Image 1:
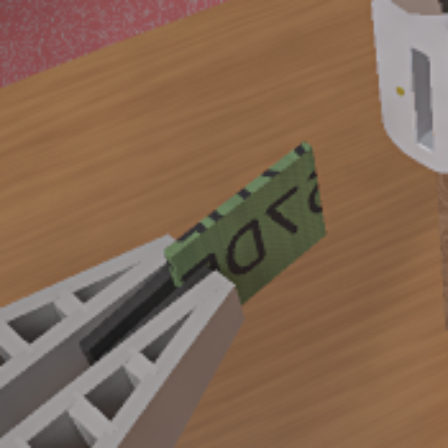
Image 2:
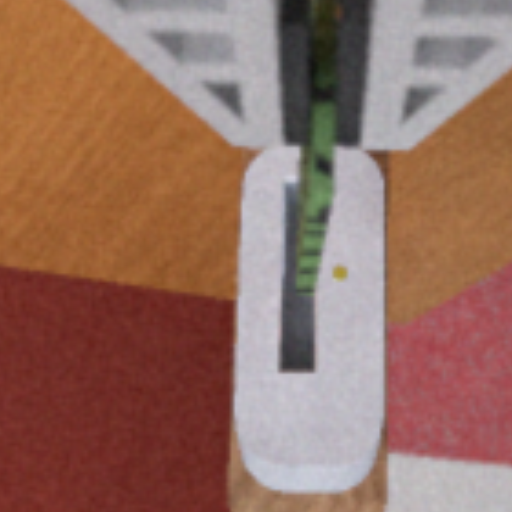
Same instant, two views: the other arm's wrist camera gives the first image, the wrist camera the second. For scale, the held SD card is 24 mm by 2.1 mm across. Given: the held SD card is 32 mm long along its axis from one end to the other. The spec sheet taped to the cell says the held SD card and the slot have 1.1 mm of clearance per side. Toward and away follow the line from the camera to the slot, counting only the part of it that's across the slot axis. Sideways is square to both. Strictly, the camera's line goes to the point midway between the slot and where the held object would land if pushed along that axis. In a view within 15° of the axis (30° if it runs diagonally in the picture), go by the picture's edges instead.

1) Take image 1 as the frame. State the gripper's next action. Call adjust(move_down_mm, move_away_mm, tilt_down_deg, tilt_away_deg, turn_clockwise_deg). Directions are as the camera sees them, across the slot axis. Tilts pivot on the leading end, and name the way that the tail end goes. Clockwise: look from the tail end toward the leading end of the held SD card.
adjust(1.1, -0.3, 3, -1, 0)
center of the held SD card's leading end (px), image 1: [316, 189]
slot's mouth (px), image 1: [421, 102]
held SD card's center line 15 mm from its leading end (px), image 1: [255, 238]
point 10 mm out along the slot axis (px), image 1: [388, 132]
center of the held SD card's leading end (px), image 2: [307, 193]
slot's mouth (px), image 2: [299, 272]
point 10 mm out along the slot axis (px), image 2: [298, 247]
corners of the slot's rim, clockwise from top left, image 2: [285, 179], [317, 180], [313, 370], [279, 369]
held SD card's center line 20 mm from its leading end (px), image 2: [317, 124]
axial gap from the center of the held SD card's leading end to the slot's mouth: 28.7 mm
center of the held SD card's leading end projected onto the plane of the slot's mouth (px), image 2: [307, 275]
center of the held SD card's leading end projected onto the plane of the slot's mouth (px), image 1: [417, 98]
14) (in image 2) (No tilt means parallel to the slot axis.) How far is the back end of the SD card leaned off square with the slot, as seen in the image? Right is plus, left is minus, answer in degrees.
3°
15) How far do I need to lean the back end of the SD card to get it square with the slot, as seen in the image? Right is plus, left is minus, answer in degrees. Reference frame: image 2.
-3°
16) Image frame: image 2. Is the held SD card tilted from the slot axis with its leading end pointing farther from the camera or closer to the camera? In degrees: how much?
1° farther
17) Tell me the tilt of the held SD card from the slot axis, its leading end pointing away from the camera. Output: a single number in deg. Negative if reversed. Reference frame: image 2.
1
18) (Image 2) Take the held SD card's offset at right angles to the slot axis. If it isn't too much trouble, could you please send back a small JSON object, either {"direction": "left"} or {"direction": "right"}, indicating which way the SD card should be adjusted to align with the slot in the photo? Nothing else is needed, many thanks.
{"direction": "left"}
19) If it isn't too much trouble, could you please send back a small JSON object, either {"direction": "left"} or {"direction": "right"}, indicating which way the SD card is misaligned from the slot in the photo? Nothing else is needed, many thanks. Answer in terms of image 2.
{"direction": "right"}
